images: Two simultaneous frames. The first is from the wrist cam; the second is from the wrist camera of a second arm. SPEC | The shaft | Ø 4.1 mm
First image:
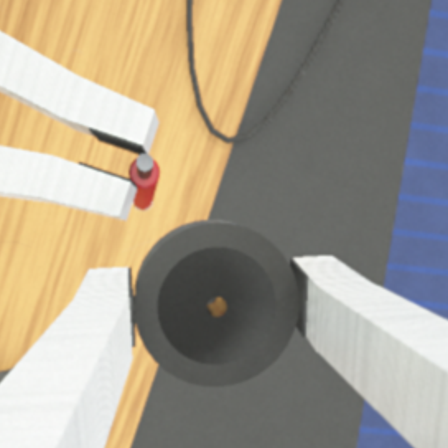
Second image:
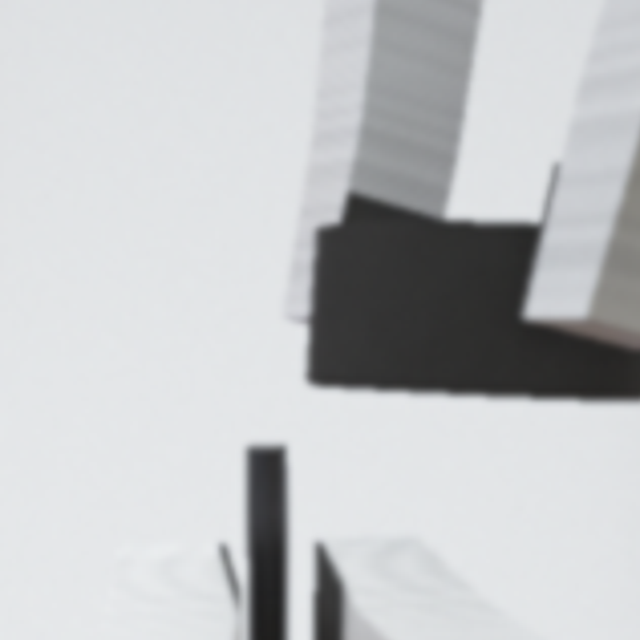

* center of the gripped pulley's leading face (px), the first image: (208, 295)
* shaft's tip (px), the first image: (145, 162)
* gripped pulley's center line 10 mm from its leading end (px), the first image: (213, 302)
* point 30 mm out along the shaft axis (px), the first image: (146, 141)
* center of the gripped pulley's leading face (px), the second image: (473, 394)
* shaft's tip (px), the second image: (266, 445)
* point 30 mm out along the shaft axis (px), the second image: (262, 103)
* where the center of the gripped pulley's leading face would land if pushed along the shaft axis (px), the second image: (473, 415)
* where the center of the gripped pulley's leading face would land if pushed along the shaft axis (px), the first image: (207, 294)

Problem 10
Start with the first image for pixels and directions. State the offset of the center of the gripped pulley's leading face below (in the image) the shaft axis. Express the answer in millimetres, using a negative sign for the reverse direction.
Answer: 32.0

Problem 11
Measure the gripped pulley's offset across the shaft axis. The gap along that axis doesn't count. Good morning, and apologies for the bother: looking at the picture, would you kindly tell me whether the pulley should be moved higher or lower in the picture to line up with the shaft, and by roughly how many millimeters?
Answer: Higher, by 32.0 mm

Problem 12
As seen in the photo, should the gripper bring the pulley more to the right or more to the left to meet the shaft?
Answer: It should bring it more to the left.

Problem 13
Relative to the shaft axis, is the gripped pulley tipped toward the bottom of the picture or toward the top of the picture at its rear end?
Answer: down

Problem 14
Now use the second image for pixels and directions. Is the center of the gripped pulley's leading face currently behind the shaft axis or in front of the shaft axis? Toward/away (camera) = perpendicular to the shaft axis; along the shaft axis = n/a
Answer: behind
